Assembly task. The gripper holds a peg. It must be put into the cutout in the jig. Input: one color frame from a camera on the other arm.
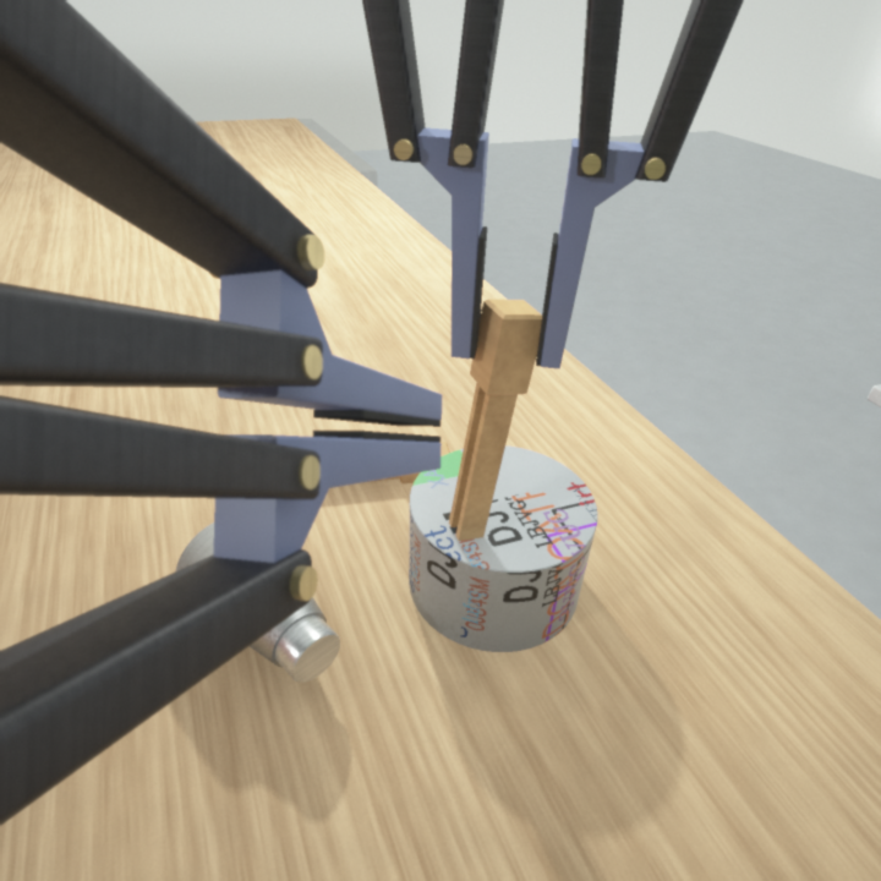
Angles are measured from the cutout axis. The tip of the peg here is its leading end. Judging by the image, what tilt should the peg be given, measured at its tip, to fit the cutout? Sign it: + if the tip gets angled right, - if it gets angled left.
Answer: 6°

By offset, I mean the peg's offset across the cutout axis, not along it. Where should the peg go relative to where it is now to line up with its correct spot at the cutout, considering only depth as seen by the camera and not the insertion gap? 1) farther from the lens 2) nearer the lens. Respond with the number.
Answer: 1

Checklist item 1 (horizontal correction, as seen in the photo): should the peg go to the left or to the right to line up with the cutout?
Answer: Left

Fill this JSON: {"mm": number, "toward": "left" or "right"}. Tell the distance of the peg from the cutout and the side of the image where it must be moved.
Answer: {"mm": 2, "toward": "left"}

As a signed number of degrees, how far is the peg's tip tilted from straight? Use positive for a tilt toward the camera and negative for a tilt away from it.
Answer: +5°

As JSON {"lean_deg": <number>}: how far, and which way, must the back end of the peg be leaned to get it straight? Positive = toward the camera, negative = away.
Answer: {"lean_deg": 5}

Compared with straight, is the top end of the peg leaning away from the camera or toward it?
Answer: Away

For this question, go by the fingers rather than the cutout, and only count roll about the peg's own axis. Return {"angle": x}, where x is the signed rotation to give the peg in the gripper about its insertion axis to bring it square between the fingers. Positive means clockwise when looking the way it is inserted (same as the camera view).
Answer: {"angle": 30}

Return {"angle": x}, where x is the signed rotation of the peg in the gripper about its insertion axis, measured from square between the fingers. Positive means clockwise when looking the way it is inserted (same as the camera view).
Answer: {"angle": -30}

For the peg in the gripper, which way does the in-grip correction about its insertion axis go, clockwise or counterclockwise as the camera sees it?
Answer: clockwise
